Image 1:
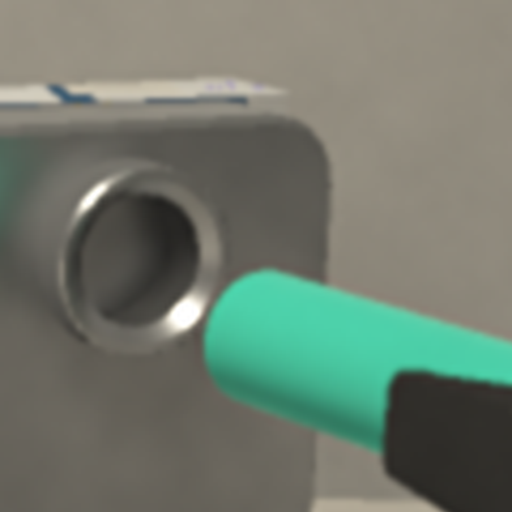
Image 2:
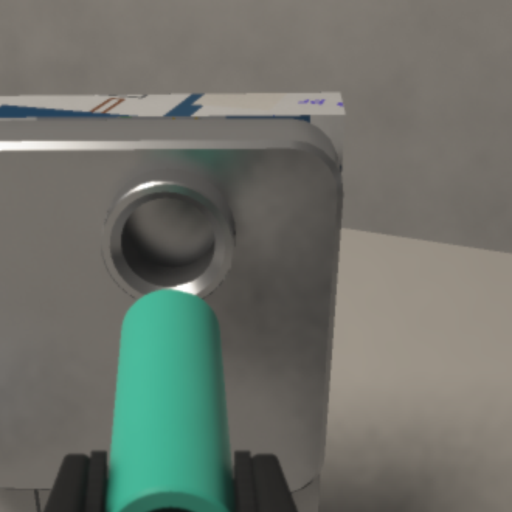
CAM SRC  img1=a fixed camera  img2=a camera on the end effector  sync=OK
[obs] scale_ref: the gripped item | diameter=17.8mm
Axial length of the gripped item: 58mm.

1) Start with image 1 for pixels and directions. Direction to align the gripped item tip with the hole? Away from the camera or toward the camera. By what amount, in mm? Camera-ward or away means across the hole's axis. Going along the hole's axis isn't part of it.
toward, 4 mm

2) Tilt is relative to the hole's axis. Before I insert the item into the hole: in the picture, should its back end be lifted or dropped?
Dropped

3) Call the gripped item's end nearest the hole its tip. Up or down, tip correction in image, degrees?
Up 1.9°

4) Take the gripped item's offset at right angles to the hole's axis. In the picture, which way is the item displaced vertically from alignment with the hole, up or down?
Down

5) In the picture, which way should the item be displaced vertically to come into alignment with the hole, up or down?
Up

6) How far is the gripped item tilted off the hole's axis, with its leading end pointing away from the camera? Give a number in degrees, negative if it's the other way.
-3.9

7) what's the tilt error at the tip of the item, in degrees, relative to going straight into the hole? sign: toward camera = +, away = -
+3.9°
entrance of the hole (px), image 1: (147, 263)
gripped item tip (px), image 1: (260, 337)
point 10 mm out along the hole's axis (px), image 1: (182, 276)
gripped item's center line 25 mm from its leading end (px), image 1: (375, 376)
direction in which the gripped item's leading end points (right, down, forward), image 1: [-0.49, -0.25, 0.83]
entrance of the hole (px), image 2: (167, 247)
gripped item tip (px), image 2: (170, 334)
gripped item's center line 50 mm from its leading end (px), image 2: (170, 503)
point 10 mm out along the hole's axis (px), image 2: (162, 268)
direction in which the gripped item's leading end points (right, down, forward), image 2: [0.00, -0.56, 0.83]
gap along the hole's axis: 27 mm
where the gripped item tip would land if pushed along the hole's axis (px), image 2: (180, 271)
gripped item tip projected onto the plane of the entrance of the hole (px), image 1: (162, 298)

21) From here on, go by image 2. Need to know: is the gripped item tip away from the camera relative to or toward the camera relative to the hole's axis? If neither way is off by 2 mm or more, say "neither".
away
